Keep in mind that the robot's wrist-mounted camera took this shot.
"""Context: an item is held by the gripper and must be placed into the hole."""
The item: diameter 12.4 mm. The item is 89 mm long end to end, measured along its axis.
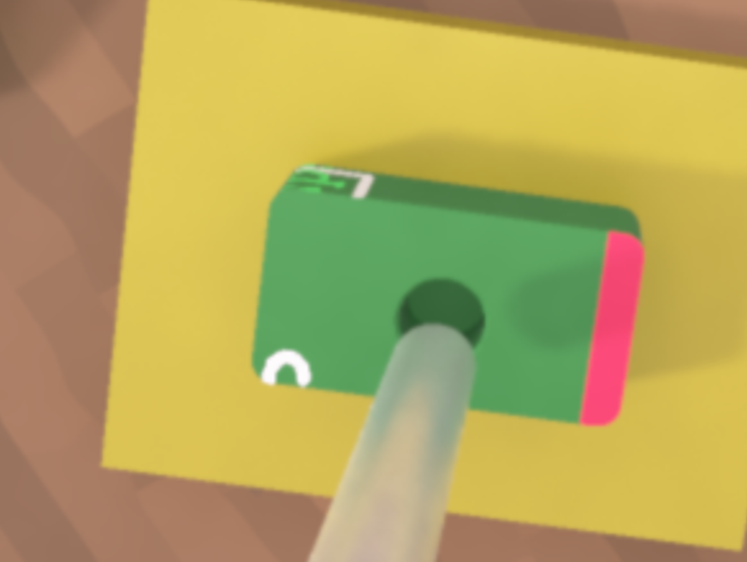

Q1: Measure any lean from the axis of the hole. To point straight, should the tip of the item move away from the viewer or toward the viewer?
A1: toward
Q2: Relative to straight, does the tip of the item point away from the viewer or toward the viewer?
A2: away
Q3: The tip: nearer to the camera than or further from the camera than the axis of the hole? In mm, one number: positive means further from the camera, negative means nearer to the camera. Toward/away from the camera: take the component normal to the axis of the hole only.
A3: 2.2
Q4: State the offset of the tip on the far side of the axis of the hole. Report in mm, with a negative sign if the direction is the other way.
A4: 2.2
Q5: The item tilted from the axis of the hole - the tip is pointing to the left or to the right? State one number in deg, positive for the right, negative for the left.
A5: 1
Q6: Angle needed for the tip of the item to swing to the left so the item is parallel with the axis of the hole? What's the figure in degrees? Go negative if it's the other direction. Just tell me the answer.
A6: 1
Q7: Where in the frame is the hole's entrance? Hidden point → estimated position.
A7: (441, 322)
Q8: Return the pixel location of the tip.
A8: (433, 366)
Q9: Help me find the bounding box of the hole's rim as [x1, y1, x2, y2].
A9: [398, 280, 485, 363]
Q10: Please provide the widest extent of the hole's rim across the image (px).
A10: 87 px
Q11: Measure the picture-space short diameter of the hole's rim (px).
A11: 82 px
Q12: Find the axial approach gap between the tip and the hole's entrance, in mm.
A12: 10.3 mm
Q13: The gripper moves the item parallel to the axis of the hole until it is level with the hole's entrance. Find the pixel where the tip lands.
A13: (440, 336)
